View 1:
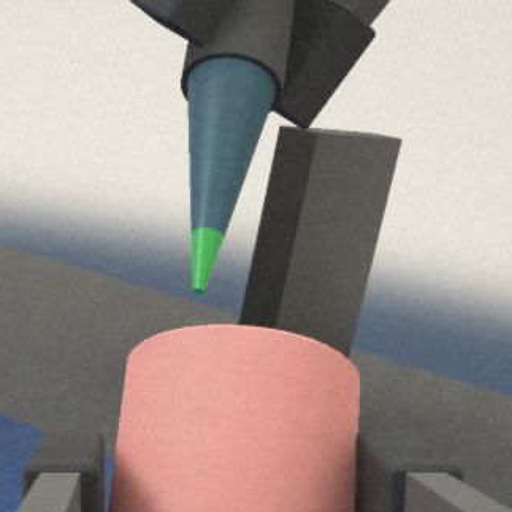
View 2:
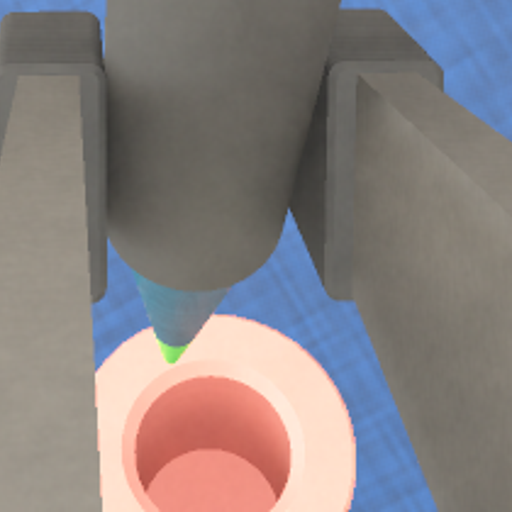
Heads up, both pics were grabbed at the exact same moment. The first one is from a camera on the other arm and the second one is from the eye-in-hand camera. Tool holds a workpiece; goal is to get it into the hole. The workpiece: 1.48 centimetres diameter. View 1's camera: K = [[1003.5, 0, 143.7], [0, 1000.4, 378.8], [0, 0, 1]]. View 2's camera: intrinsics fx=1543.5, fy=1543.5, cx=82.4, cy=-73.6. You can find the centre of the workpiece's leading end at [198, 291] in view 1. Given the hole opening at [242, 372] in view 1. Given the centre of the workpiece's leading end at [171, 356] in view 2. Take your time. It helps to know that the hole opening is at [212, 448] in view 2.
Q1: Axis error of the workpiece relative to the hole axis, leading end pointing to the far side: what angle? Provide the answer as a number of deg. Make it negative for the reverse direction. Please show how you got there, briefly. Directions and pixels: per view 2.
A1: If it were straight, the workpiece would be seen about 20° from end-on
It's seen about 21° from end-on
Its back end leans 21 - 20 = 1° to the far side, so its leading end points to the near side
Answer: -1
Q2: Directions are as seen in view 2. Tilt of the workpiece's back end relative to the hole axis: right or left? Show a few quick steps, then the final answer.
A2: Leading end at [171, 356]
50 mm back along its center line: [207, 100]
If it were straight, that would be at [162, 102]
The difference has a component of 44.8 px right
At about 14.15 px/mm, that's 44.8 / 14.15 = 3.2 mm
Its back end leans asin(3.2 / 50) = 4° that way, so its leading end points left
Answer: Right
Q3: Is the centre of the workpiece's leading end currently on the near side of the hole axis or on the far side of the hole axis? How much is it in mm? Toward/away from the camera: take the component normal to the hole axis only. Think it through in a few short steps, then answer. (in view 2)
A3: View 2: leading end at [171, 356], hole at [212, 448]
View 1: leading end at [198, 291], hole at [242, 372]
Let g be the gap along the axis, d the offset away from view 2's camera, and s the offset to the right in view 2
s ≈ -4.1 mm
In view 2 it looks 8.2 mm out along the axis: 0.3 g + 0.95 d + 0.04 s = 8.2
In view 1 it looks 10.1 mm out along the axis: 0.93 g - 0.28 d - 0.25 s = 10.1
Solving: g = 11.3 mm, d = 5.2 mm
Answer: Far side, 5.2 mm
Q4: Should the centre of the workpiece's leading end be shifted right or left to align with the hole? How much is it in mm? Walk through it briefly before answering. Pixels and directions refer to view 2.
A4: Leading end at [171, 356], hole at [212, 448]
Gap along the axis ≈ 11.4 mm
Pushed straight in, it lands at [172, 396]
Its miss has a component of 40.2 px left
Scale that way ≈ 9.84 px/mm
Offset = 40.2 / 9.84 = 4.1 mm
Answer: Right, 4.1 mm
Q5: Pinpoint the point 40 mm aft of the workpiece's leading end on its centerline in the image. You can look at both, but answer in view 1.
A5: [236, 54]
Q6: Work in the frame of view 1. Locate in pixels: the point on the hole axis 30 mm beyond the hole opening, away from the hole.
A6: [259, 168]
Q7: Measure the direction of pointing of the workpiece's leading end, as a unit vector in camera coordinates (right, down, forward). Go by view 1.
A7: [-0.16, 0.90, -0.40]
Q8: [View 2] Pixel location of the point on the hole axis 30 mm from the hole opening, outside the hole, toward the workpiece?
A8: [216, 338]
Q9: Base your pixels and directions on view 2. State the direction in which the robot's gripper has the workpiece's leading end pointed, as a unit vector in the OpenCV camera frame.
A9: [0.00, 0.59, 0.81]
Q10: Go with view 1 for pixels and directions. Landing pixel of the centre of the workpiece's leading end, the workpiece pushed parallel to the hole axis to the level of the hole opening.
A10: [190, 371]
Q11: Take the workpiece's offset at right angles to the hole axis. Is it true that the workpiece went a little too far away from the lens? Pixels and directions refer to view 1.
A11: Yes
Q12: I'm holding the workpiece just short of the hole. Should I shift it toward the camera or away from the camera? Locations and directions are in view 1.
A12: I should shift it toward the camera.
